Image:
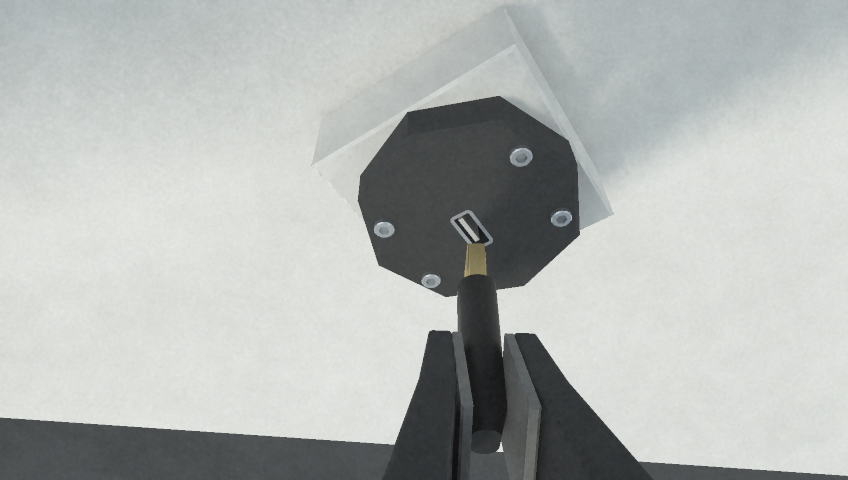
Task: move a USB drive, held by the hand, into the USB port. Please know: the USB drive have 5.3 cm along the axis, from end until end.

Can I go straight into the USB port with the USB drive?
No. Tilt the USB drive's back end 2° right, pivoting on its leading end. Roll it 35° counterclockwise, as seen from its back end. Then guide it straight in.
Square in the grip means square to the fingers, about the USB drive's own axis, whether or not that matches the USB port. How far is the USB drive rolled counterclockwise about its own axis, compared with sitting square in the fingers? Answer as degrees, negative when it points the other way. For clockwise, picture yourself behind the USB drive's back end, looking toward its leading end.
0
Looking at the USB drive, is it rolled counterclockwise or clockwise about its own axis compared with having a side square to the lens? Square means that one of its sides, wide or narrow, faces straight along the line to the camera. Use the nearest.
Clockwise
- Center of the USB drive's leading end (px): (474, 259)
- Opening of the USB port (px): (472, 230)
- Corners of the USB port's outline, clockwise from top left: (453, 220), (468, 212), (490, 240), (475, 247)
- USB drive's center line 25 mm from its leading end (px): (478, 332)
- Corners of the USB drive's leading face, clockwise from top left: (467, 242), (484, 243), (480, 275), (464, 274)
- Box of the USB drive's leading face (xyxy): [464, 242, 484, 275]
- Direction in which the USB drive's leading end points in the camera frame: [0.02, -0.67, 0.74]
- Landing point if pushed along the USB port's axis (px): (470, 231)
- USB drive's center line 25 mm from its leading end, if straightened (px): (482, 330)
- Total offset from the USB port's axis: 0.05 cm
